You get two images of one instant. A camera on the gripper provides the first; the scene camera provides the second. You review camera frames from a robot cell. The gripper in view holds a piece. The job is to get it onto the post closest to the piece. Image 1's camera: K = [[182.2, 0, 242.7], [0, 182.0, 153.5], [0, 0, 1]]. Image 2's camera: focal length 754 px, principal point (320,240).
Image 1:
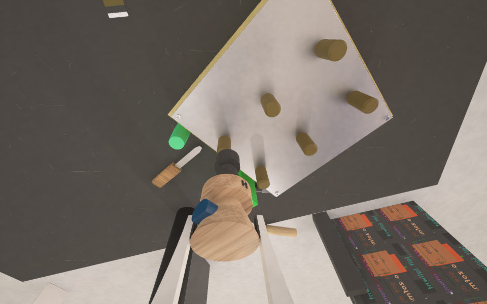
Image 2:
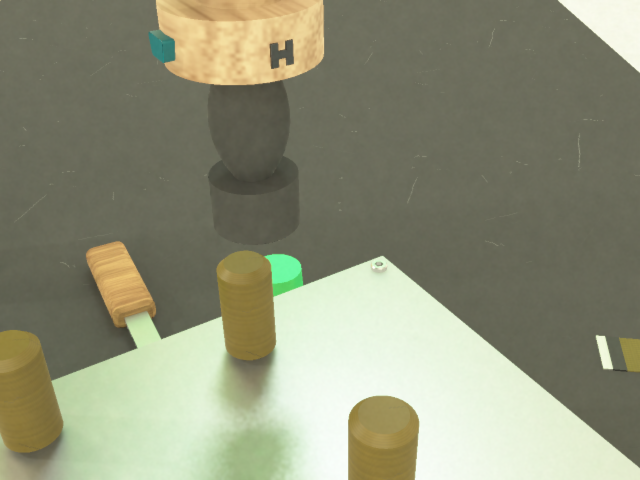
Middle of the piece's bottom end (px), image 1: (227,158)
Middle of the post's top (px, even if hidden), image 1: (223,154)
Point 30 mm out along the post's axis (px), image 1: (222,173)
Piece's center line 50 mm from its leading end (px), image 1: (226,200)
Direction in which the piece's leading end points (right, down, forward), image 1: [-0.06, -0.54, 0.84]
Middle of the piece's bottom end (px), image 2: (257,221)
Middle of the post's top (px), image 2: (243,261)
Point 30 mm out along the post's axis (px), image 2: (234,162)
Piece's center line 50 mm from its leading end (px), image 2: (242,22)
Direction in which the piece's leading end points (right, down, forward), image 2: [0.02, 0.83, 0.55]
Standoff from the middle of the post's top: 16 mm
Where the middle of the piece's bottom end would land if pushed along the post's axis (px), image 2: (261,274)
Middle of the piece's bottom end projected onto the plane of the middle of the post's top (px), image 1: (227,149)
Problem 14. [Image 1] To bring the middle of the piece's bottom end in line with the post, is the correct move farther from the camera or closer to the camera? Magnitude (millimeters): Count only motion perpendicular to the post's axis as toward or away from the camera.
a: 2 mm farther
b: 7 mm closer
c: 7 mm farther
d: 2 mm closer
c
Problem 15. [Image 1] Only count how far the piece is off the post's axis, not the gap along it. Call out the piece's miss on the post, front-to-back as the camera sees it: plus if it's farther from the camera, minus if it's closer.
-7 mm
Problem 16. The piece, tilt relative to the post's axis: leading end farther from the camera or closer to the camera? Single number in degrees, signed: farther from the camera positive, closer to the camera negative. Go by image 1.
0
